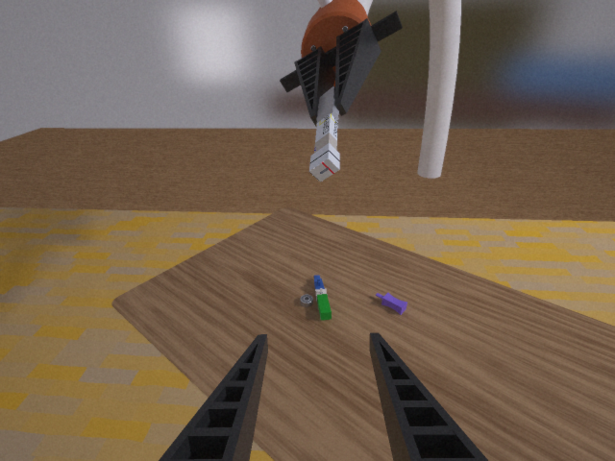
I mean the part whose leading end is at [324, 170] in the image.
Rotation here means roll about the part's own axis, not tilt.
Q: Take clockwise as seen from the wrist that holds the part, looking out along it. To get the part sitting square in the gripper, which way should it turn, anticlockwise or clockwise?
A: Anticlockwise
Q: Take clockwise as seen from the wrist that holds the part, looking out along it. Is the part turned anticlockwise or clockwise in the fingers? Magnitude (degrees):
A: 11.2 degrees clockwise
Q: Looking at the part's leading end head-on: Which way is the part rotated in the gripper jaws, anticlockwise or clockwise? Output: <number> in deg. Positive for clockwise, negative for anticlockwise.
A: -11.2
